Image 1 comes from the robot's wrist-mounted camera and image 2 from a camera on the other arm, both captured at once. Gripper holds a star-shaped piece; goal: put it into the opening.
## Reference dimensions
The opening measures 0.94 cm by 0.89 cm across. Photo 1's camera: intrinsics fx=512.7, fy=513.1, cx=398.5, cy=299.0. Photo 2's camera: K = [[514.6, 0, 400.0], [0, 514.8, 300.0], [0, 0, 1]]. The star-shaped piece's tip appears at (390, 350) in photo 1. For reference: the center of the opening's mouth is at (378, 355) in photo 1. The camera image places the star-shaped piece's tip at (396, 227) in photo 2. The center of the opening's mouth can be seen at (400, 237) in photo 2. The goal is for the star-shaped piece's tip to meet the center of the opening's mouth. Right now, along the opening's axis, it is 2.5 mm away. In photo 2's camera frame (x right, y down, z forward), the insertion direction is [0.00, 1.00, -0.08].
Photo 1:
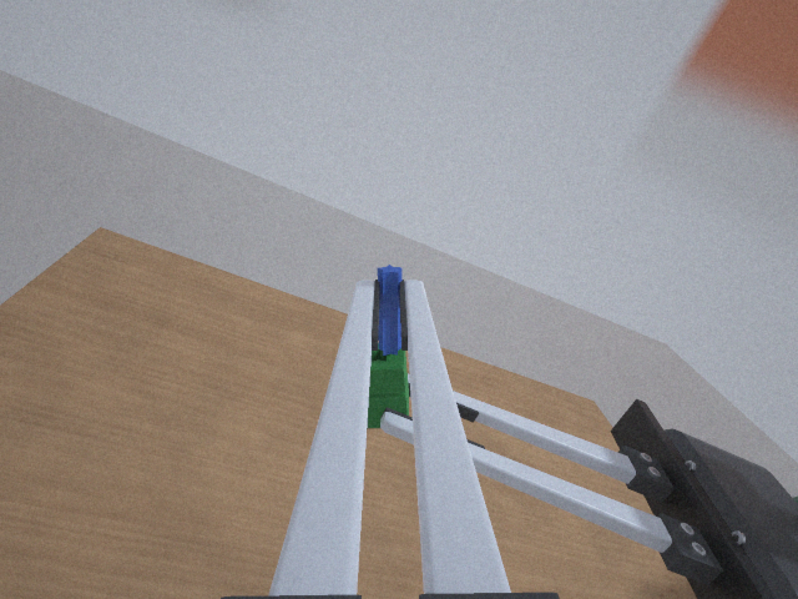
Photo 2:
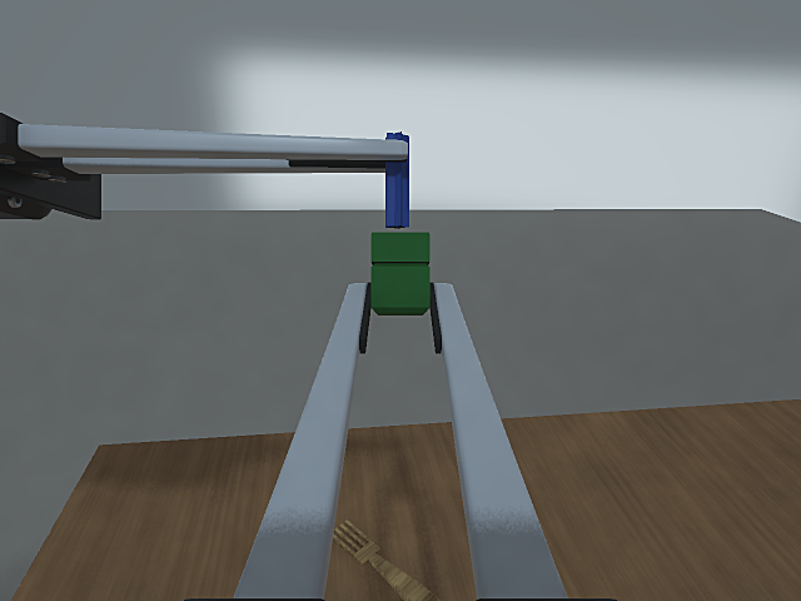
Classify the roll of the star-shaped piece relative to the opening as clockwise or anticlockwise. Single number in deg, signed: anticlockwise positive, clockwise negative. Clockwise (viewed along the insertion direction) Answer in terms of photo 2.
5

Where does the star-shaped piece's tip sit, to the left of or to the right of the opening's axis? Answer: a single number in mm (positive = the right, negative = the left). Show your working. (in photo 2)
Tip at (396, 227), opening at (400, 237)
Gap along the axis ≈ 2.5 mm
Pushed straight in, it lands at (396, 235)
Its miss has a component of 4.3 px to the left
Scale that way ≈ 3.22 px/mm
Offset = 4.3 / 3.22 = 1.3 mm
Answer: -1.3

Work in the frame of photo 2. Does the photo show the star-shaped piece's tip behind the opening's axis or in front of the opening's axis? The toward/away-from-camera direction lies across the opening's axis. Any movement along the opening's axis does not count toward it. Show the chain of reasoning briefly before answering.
Photo 2: tip at (396, 227), opening at (400, 237)
Photo 1: tip at (390, 350), opening at (378, 355)
Let g be the gap along the axis, d the offset away from photo 2's camera, and s the offset to the right in photo 2
s ≈ -1.3 mm
In photo 2 it looks 3.3 mm out along the axis: 0.98 g - 0.2 d = 3.3
In photo 1 it looks 3.8 mm across the axis (right is positive): -0.99 d + 0.12 s = 3.8
Solving: g = 2.6 mm, d = -4.0 mm
Answer: in front

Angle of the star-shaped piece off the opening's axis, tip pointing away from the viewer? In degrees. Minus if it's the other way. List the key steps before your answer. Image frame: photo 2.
Tip at (396, 227)
20 mm back along its center line: (396, 161)
If it were straight, that would be at (396, 163)
The difference has a component of 1.8 px toward the viewer
At about 1.13 px/mm, that's 1.8 / 1.13 = 1.6 mm
Its tail end leans asin(1.6 / 20) = 5° that way, so its tip points away from the viewer
Answer: 5
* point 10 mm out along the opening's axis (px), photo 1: (375, 328)
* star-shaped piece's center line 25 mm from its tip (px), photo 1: (389, 278)
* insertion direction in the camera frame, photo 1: [0.07, 0.91, 0.41]
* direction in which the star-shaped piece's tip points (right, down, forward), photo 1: [-0.01, 0.91, 0.42]
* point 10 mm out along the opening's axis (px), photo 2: (400, 206)
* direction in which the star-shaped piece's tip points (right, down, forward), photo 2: [0.00, 1.00, 0.00]
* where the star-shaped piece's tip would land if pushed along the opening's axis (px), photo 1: (390, 357)

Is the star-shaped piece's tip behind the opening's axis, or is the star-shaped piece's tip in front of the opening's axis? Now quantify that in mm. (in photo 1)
in front, 1.8 mm

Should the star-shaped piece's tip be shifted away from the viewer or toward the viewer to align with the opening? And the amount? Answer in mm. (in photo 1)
away, 1.8 mm
